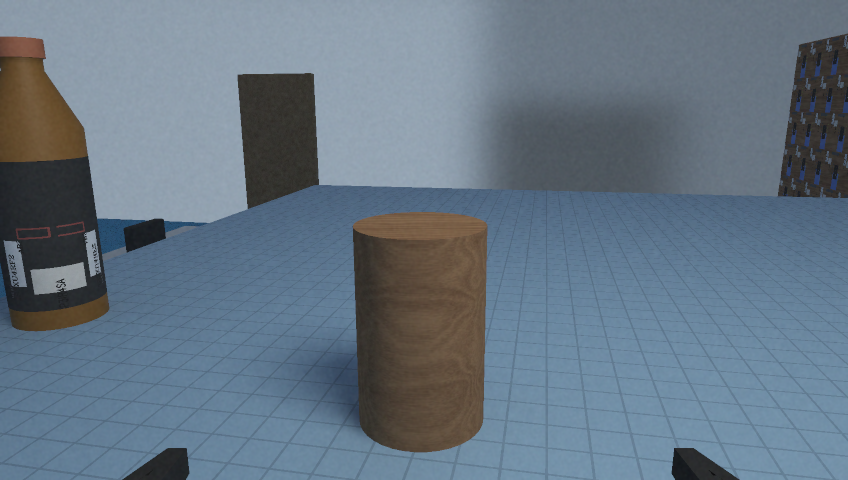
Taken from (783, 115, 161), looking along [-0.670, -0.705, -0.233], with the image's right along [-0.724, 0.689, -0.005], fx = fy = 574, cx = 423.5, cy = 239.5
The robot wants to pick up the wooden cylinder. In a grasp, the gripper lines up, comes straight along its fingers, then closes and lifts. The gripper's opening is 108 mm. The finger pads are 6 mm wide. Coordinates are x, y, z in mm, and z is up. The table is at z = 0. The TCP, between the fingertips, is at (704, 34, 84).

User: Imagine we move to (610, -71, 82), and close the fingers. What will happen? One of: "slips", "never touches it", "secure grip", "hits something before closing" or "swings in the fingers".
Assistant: slips

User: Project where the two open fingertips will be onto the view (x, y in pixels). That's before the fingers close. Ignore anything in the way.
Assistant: (301, 279) and (534, 278)

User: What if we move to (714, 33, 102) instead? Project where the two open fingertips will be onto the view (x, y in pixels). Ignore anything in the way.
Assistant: (129, 401) and (655, 401)
